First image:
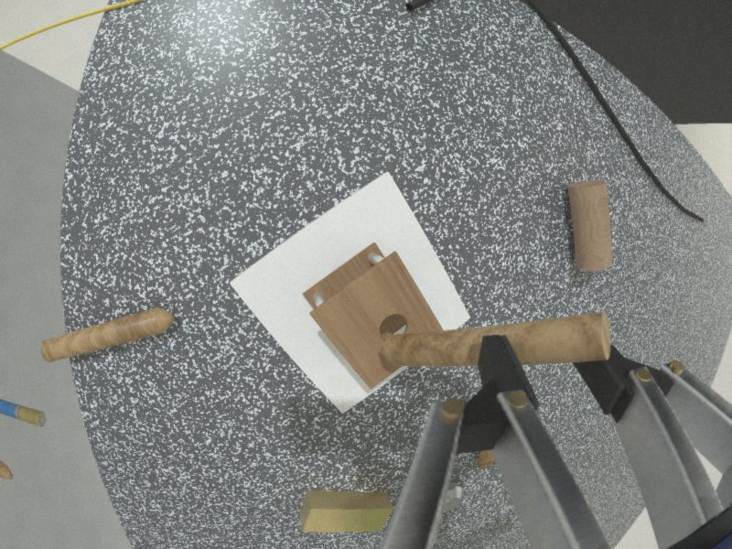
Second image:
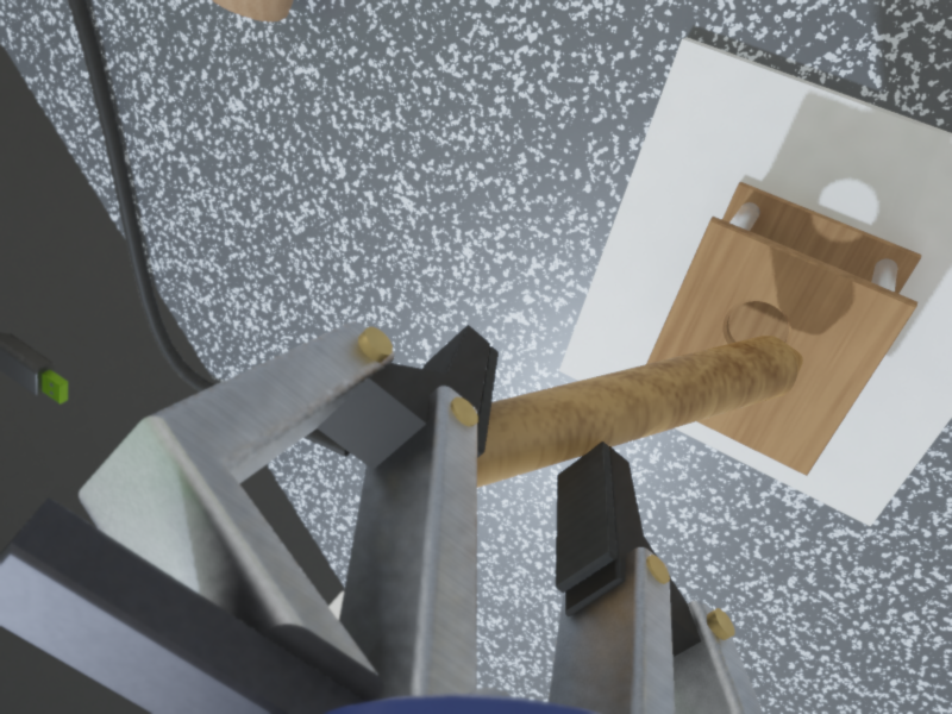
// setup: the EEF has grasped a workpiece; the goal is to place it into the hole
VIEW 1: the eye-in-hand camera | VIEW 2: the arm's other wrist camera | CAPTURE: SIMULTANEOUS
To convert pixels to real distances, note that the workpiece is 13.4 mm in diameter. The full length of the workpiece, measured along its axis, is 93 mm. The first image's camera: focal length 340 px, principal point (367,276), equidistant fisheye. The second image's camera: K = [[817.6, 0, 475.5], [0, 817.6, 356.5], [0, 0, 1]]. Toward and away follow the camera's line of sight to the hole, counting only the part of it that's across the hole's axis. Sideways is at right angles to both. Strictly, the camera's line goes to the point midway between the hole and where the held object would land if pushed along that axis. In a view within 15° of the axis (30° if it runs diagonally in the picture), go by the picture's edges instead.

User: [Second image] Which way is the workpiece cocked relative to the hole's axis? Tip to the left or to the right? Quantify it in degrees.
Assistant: Right, 32 degrees
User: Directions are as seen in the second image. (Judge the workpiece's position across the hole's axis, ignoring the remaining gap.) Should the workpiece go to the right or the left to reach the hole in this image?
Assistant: The left
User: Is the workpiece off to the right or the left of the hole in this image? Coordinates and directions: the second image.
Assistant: The right
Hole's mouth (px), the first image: (394,329)
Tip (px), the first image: (383,350)
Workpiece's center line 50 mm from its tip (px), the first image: (481,346)
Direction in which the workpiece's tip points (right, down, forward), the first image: [-0.63, 0.18, 0.76]
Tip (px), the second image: (795,359)
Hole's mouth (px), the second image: (756,330)
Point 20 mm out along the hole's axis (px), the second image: (739,368)
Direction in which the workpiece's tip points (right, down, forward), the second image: [0.85, -0.18, 0.49]
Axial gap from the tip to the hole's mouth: 7.4 mm
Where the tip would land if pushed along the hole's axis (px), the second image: (800,345)
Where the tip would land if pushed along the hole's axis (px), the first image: (378,343)
